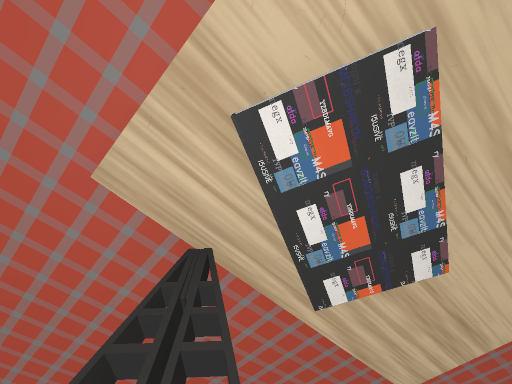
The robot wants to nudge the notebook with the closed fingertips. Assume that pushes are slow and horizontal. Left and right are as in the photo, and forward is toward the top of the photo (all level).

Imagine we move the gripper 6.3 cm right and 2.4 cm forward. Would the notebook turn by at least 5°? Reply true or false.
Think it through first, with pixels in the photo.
The push goes from [201, 255] to [312, 219].
In the photo, it goes mostly right.
The center of mass is at [354, 203].
The push's line passes through the center of mass.
Pushing right, through the center of mass, slides it with almost no turn.
Answer: false

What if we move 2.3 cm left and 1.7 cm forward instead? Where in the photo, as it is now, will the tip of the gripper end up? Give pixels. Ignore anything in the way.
[156, 232]

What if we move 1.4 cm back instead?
[203, 274]
